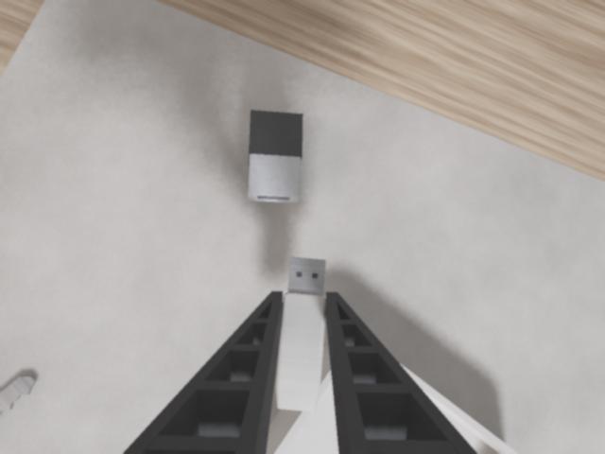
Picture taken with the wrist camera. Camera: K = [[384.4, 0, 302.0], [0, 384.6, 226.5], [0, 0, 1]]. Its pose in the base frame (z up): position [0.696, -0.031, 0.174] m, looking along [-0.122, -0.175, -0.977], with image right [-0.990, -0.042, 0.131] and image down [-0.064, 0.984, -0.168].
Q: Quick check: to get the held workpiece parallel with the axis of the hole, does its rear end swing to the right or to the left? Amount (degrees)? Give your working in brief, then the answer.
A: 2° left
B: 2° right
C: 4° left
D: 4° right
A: Tip at (308, 258)
30 mm back along its center line: (301, 349)
If it were straight, that would be at (307, 349)
The difference has a component of 5.8 px to the left
At about 3.03 px/mm, that's 5.8 / 3.03 = 1.9 mm
Its rear end leans asin(1.9 / 30) = 4° that way, so its tip points to the right
So: D
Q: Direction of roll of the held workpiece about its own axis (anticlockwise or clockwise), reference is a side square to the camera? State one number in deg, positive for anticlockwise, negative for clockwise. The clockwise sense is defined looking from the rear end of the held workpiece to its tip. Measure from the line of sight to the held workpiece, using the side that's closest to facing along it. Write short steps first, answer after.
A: Across its tip, its midline runs from (290, 257) to (325, 260)
Square to the camera, that would run from (290, 257) to (325, 260)
So it's rolled about 0°
So: 0
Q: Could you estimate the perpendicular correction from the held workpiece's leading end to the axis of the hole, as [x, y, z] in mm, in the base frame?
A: [11.7, 0.3, -16.3]
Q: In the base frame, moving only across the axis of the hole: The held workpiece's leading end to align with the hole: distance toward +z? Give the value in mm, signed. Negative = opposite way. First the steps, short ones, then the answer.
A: Move to the right ≈ -13.2 mm, along [-1.00, -0.02, 0.09]
Move further from the camera ≈ 15.1 mm, along [-0.09, 0.00, -1.00]
z: -13.2 × 0.09 + 15.1 × -1.0 = -16.3 mm
So: -16.3
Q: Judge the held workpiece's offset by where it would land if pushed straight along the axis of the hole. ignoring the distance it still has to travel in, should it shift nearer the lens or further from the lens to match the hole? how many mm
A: further from the lens, 15.1 mm
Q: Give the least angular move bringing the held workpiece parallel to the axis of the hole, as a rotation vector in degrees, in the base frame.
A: [2, 0, 4]
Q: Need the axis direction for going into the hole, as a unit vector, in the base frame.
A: [0.02, -1.00, 0.00]
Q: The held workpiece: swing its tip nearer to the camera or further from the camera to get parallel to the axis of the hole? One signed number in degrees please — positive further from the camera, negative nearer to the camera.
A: 1
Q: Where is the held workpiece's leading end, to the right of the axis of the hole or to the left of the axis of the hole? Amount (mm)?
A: 13.2 mm right
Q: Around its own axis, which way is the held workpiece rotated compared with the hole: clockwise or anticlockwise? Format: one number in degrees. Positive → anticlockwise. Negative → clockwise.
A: 8
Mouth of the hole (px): (273, 197)
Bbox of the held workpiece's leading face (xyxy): [290, 256, 326, 260]
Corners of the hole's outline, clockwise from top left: (257, 195), (290, 197), (289, 200), (257, 198)
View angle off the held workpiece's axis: 86°
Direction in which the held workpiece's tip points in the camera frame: [0.08, -0.99, 0.15]
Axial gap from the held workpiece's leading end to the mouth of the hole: 24.8 mm
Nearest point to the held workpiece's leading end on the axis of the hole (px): (271, 261)
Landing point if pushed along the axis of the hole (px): (309, 188)
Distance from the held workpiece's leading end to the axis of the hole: 20.1 mm
